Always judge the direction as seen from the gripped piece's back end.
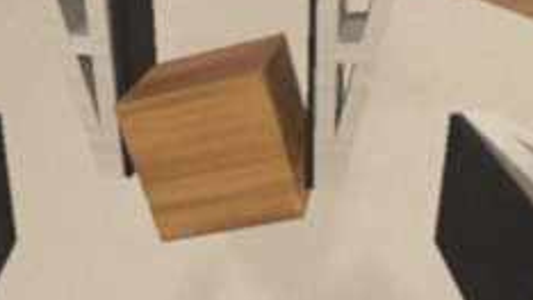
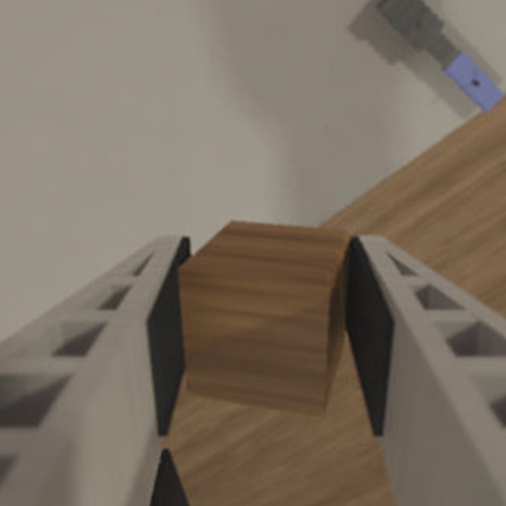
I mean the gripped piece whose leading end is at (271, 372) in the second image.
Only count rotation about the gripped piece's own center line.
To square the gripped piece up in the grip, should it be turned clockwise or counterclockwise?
counterclockwise
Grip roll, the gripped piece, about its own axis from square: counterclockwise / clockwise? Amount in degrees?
clockwise, 15 degrees
